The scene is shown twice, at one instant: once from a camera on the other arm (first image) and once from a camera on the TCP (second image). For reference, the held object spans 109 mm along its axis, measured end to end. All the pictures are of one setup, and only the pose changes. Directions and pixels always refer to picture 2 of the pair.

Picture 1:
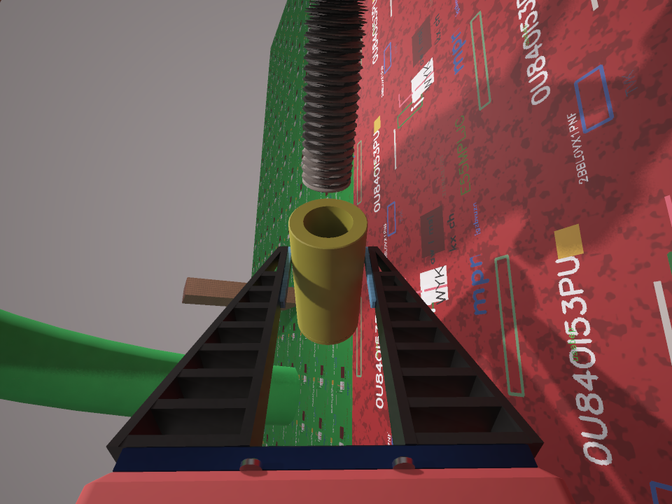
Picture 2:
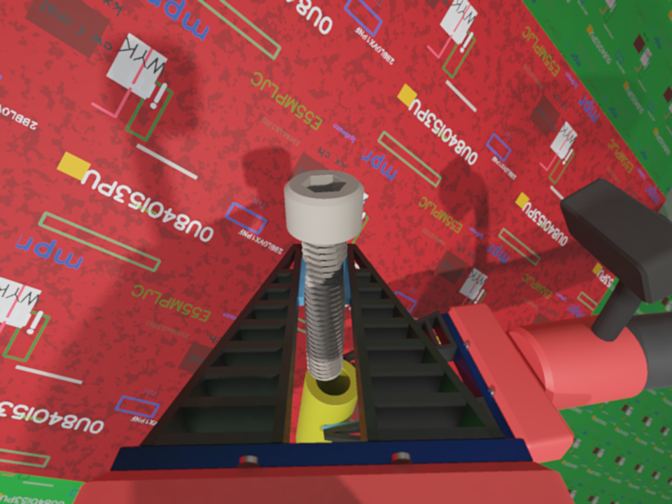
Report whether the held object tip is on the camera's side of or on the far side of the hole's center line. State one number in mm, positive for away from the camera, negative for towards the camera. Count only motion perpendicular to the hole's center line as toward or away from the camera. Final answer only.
-3

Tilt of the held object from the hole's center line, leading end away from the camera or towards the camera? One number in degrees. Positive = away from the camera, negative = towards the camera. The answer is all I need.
-1

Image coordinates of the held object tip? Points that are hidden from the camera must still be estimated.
[325, 366]

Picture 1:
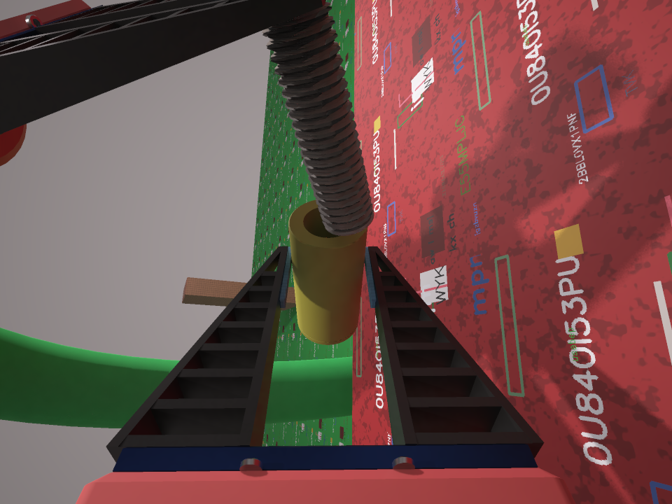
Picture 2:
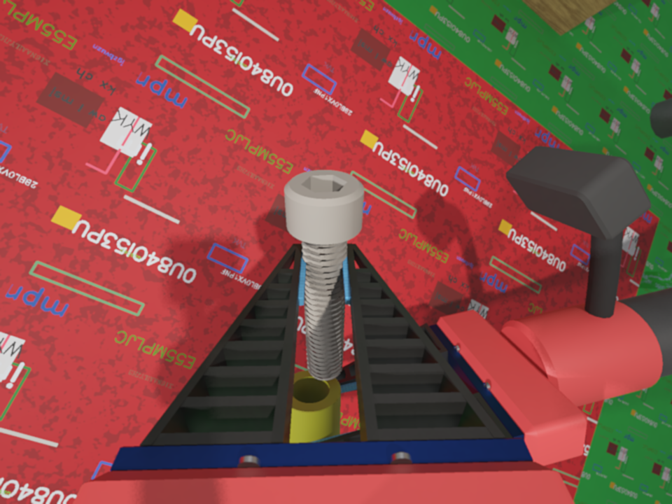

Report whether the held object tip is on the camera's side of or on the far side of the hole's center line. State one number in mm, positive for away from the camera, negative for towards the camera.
9

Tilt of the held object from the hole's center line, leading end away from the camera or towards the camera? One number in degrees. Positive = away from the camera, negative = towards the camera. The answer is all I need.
14

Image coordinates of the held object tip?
[325, 366]

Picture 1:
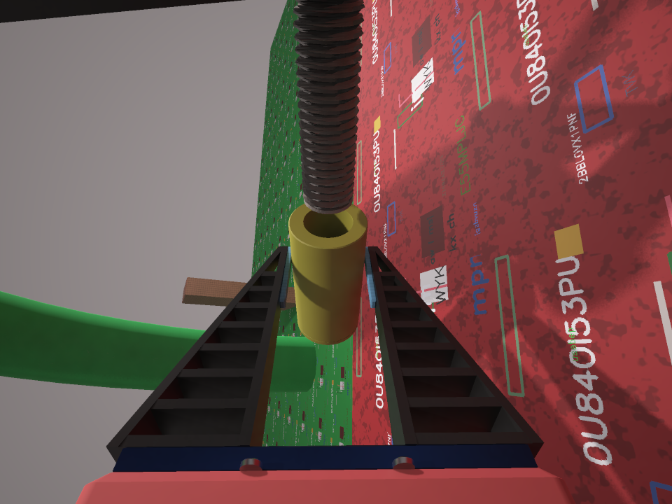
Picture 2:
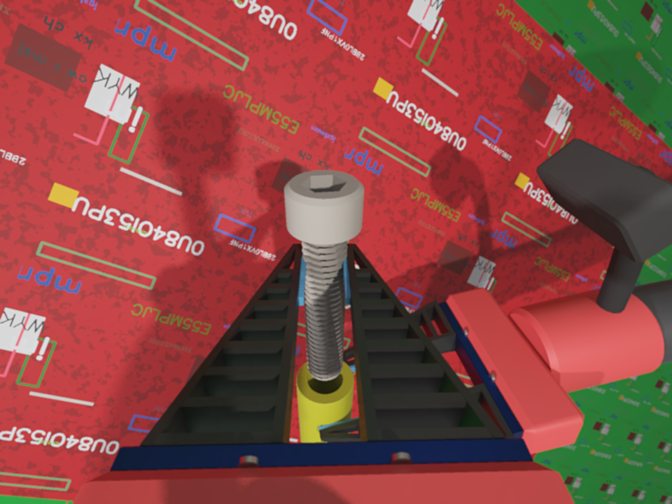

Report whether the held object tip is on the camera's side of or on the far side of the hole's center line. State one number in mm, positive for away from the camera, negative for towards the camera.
0

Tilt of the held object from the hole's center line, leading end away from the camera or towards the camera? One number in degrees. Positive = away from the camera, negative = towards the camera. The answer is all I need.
0

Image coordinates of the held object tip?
[325, 366]

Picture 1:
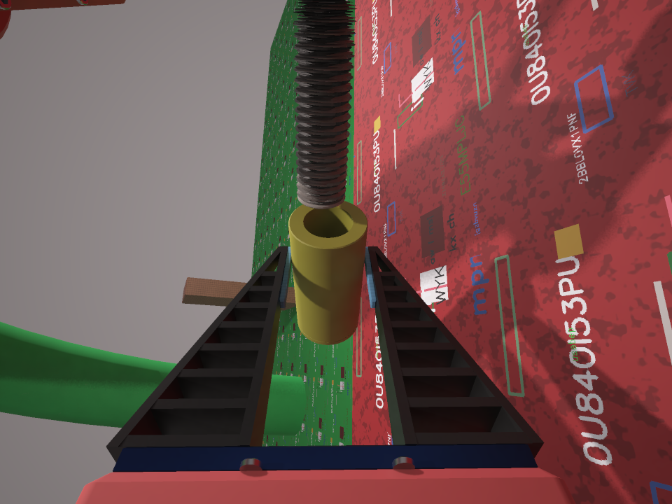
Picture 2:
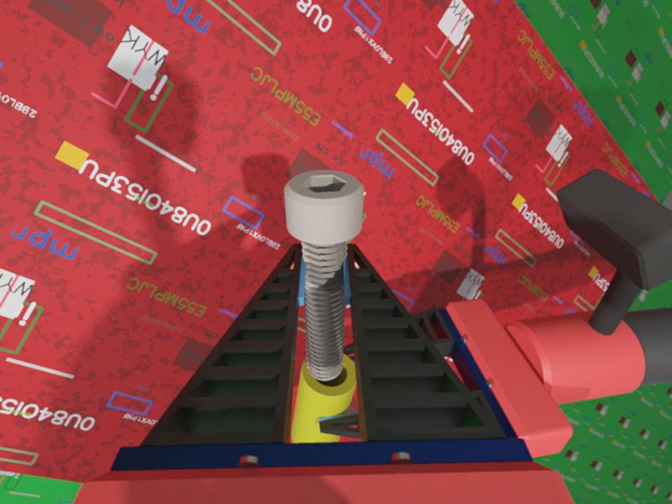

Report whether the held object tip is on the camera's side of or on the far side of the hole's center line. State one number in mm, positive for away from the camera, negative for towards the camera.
-4

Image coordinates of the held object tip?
[325, 366]
